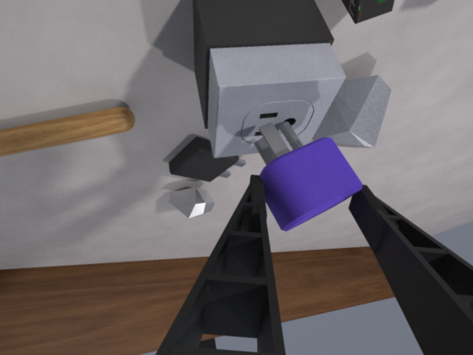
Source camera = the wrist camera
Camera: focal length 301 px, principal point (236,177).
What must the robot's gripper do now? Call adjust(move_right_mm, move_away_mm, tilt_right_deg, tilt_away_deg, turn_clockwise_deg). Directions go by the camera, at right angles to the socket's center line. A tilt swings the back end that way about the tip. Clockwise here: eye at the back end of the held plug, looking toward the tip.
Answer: adjust(2.5, 2.3, -13, -13, 2)
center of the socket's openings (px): (276,123)
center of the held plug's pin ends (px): (272,128)
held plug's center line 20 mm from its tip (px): (295,166)
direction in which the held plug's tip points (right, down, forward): [-0.46, -0.85, 0.28]
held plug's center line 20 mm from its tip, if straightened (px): (284,167)
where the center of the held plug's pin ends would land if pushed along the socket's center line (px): (270,122)
